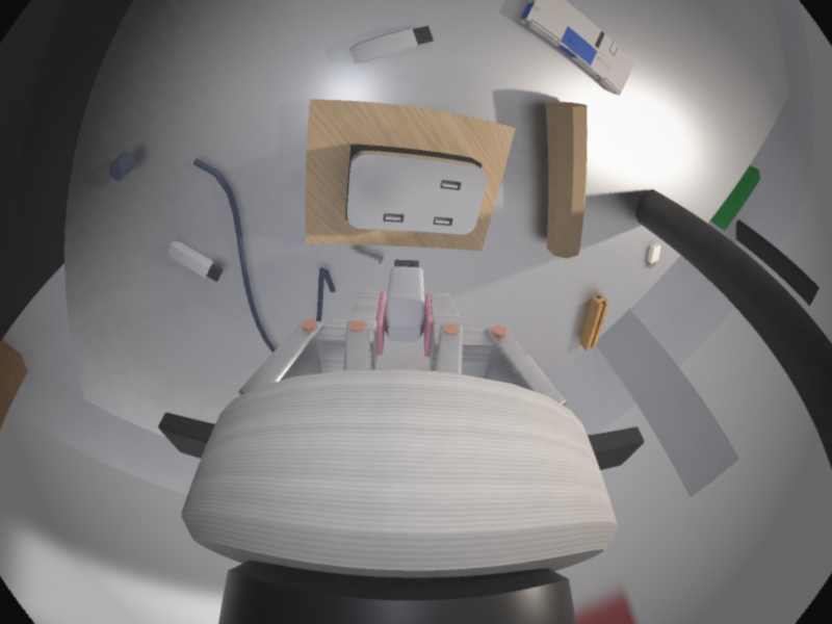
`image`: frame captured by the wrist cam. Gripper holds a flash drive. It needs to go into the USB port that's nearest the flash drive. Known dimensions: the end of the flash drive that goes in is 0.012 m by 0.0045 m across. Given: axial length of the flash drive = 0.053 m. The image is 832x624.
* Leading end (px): [406, 263]
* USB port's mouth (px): [393, 217]
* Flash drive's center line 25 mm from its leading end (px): [405, 290]
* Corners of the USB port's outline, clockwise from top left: [383, 213], [404, 214], [403, 222], [383, 221]
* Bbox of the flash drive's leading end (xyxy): [394, 259, 419, 268]
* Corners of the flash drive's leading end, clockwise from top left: [394, 259], [419, 260], [418, 268], [394, 267]
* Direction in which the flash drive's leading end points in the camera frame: [-0.01, -0.58, 0.81]
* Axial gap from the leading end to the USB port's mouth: 49.9 mm
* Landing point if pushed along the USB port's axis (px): [393, 223]
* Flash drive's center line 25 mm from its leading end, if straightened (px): [416, 293]
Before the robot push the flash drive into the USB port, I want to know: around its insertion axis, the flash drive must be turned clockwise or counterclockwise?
Clockwise
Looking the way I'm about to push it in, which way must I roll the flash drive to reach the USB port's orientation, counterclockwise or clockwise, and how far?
Clockwise, 6°.
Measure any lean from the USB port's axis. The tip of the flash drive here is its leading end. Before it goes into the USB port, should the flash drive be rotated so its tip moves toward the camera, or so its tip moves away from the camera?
It should be rotated so its tip moves toward the camera.
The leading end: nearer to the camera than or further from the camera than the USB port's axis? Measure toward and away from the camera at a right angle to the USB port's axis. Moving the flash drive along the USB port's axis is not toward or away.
Further
